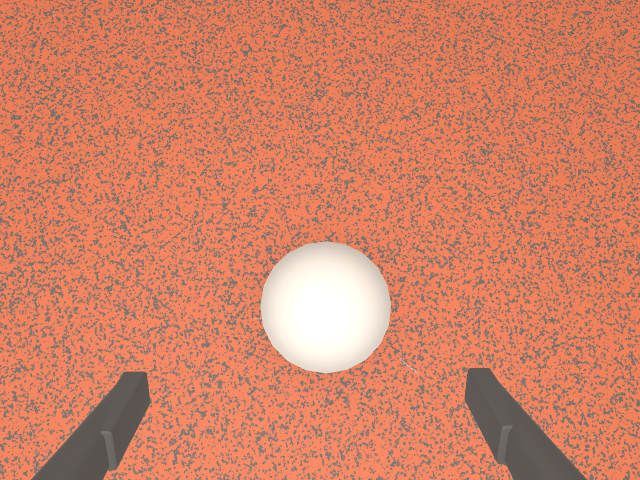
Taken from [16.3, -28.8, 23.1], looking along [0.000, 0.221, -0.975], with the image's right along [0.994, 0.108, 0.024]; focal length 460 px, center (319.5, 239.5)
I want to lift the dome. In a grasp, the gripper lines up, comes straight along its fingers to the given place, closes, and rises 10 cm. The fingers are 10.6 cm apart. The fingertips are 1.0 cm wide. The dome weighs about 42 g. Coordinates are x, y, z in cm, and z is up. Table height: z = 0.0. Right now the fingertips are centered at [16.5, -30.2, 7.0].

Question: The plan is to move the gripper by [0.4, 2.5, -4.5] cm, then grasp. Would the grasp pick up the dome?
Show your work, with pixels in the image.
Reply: Open fingertips: [203, 319] and [442, 317]
Their height above the table: 2.4 cm
Way in: clear.
The fingers overlap it by 0.8 cm from their tips.
They meet a corner or a slope.
That's too steep for friction to hold.
Answer: No.

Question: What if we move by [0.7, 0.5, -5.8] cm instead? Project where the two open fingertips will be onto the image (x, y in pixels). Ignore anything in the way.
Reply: [209, 366] and [438, 364]

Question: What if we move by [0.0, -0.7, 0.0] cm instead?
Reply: [145, 410] and [464, 406]

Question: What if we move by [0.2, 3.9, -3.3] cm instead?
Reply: [197, 284] and [447, 282]

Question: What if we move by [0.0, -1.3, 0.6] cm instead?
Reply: [134, 434] and [469, 429]

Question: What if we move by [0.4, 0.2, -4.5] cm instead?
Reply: [195, 374] and [441, 372]
